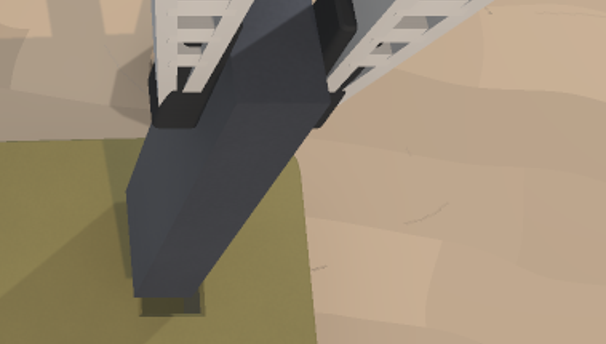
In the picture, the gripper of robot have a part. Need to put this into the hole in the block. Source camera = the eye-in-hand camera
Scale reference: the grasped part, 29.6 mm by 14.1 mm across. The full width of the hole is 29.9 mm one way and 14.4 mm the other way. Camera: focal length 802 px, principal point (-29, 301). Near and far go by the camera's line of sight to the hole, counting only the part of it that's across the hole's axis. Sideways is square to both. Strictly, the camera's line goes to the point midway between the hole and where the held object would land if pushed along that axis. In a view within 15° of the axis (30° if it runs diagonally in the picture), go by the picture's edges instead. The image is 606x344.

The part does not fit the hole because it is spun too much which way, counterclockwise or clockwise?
counterclockwise

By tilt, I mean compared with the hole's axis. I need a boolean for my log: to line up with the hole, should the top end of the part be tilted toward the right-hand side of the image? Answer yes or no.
no

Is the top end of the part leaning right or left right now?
Right

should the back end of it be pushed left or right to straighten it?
left

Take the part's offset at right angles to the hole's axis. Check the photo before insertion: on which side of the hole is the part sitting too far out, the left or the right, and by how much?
The left, 3.9 mm

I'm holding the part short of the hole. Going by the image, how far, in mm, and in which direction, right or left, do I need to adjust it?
3.9 mm, right

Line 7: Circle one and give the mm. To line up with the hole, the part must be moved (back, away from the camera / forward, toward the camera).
Forward, toward the camera, 1.2 mm

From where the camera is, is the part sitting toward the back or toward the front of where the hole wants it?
back

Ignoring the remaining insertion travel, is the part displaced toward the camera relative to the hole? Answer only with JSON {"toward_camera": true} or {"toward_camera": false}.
{"toward_camera": false}

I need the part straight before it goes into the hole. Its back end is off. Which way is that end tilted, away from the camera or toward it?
Away from the camera.
